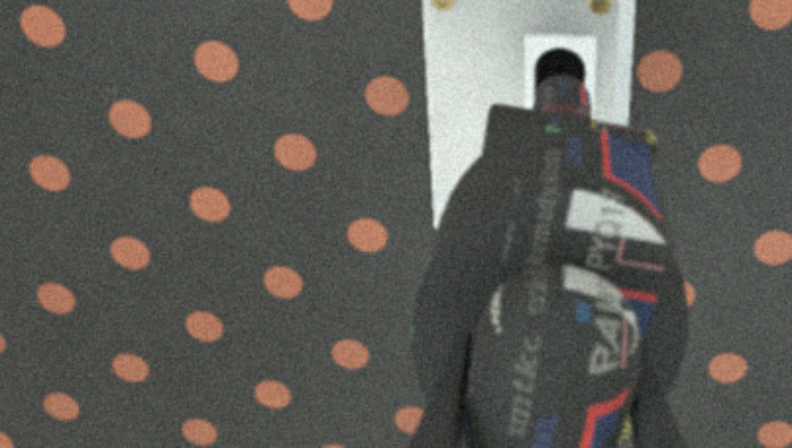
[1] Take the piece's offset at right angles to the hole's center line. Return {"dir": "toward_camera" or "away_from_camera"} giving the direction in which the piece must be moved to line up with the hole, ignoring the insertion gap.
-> {"dir": "away_from_camera"}
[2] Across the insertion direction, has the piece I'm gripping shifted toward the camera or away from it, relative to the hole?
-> It has shifted toward the camera.
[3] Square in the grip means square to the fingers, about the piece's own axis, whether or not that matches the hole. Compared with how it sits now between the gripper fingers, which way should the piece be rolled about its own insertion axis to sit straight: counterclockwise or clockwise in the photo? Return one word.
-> counterclockwise
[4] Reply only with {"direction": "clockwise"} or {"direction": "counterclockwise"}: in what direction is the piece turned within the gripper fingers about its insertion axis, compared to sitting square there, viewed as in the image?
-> {"direction": "clockwise"}
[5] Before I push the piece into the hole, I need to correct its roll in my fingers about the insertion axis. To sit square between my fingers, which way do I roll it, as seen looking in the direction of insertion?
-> Counterclockwise
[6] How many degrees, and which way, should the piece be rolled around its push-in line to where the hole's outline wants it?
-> 9° counterclockwise.
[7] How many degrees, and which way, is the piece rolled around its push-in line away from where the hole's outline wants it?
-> 9° clockwise.
